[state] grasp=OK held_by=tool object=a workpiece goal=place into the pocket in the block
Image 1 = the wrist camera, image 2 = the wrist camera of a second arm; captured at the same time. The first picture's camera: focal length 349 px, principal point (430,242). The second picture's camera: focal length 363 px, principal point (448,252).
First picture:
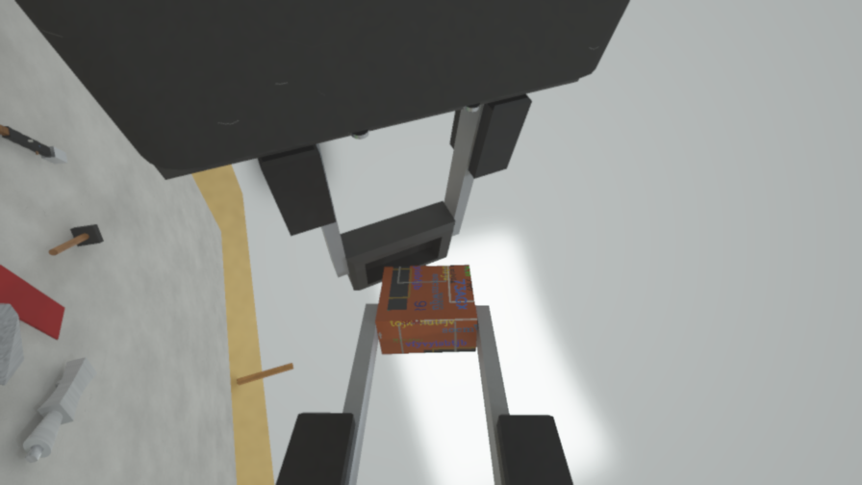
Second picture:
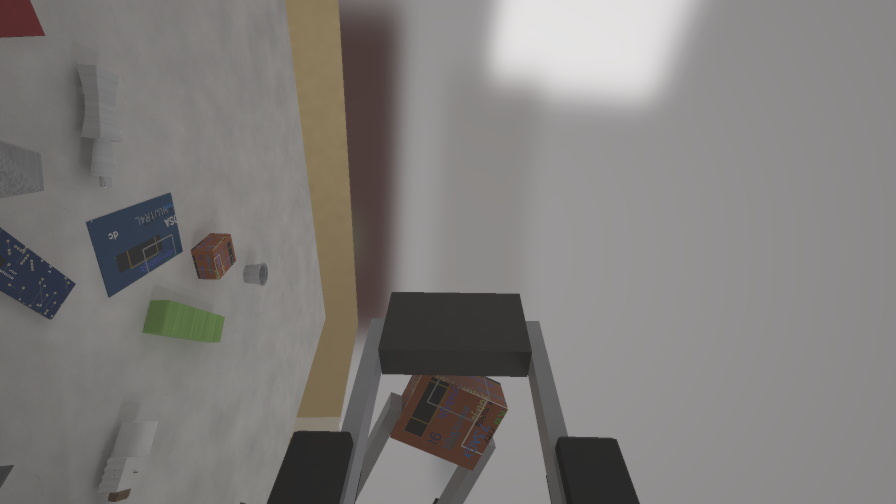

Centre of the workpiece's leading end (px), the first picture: (428,282)
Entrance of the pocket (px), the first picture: (404,260)
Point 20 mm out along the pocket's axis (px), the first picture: (421,295)
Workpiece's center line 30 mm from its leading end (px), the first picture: (427,333)
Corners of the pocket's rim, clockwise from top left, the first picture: (364,264), (442,236), (438,258), (367,284)
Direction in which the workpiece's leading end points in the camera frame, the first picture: [0.00, -0.58, 0.82]
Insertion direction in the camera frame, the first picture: [-0.43, -0.77, 0.47]
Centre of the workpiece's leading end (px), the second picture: (464,378)
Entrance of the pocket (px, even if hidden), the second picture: (453,347)
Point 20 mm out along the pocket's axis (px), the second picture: (453,378)
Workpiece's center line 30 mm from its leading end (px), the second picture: (434,434)
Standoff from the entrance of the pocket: 16 mm
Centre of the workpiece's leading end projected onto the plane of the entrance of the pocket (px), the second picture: (465,352)
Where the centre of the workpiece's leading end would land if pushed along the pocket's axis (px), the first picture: (413,254)
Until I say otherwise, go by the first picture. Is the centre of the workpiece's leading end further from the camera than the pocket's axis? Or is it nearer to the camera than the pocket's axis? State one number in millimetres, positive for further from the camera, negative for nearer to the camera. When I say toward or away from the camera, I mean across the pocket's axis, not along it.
-1
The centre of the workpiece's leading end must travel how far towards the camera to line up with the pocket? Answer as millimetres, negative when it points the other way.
-1
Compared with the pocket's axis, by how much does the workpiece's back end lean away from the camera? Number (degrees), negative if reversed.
-29
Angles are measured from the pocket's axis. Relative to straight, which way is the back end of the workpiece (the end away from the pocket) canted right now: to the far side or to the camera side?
Camera side
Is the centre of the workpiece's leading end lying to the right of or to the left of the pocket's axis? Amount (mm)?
Right, 5 mm
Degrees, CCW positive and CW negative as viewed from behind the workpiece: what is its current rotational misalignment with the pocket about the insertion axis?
2°
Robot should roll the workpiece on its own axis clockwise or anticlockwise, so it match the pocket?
clockwise
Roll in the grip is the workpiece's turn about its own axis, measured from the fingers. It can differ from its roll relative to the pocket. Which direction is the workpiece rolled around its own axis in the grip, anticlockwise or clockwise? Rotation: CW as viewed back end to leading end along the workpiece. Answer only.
Anticlockwise
